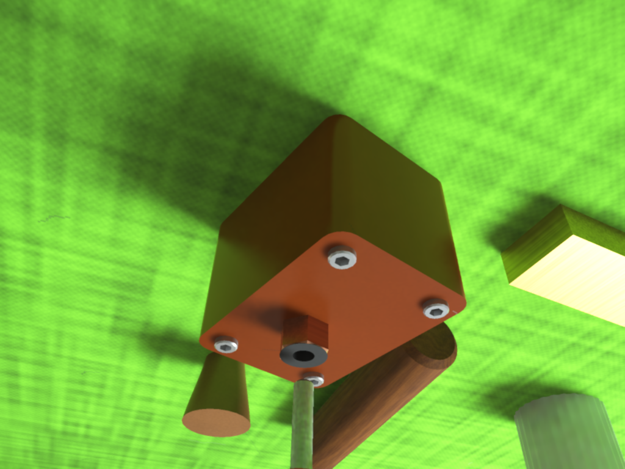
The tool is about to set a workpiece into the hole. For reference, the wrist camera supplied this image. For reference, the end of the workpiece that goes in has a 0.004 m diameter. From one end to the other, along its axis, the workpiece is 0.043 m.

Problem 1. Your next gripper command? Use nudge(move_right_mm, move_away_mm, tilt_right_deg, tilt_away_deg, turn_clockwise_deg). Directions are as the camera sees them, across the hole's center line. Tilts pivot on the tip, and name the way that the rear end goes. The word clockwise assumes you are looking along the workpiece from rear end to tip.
nudge(-0.2, -2.8, 0, -2, 0)
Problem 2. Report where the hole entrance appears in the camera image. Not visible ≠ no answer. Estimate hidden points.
(303, 355)
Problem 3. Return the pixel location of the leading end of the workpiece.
(303, 381)
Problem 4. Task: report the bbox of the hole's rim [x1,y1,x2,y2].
[292, 350, 314, 361]
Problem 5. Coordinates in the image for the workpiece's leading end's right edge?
(310, 382)
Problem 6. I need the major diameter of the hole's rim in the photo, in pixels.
22 px
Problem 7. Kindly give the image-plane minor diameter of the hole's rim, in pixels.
11 px
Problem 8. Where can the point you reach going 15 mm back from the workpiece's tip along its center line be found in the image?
(301, 459)
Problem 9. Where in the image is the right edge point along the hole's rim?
(314, 356)
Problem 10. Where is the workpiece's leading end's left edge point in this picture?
(296, 381)
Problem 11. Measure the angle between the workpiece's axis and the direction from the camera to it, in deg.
65 degrees
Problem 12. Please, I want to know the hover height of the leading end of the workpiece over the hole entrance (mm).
4.3 mm
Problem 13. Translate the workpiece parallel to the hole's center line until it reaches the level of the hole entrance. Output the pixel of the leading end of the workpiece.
(304, 362)
